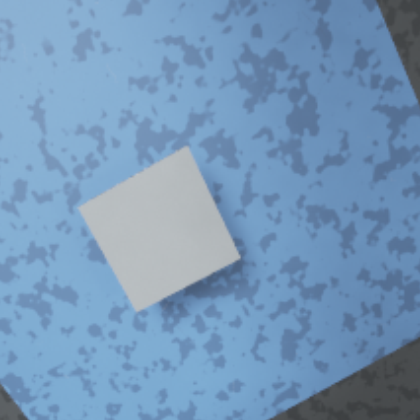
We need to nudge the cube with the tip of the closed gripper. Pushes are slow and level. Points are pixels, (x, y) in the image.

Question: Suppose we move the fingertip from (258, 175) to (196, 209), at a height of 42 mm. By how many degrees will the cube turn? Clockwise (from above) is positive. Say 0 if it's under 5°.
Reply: 0
